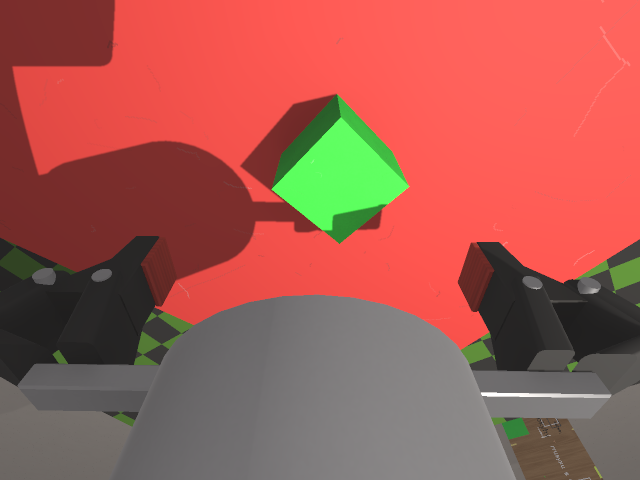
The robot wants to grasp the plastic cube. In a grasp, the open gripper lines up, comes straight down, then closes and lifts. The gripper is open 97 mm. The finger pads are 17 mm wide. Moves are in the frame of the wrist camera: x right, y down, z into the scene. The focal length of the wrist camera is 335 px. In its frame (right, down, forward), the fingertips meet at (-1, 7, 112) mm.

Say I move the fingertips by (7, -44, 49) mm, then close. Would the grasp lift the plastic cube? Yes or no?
Yes
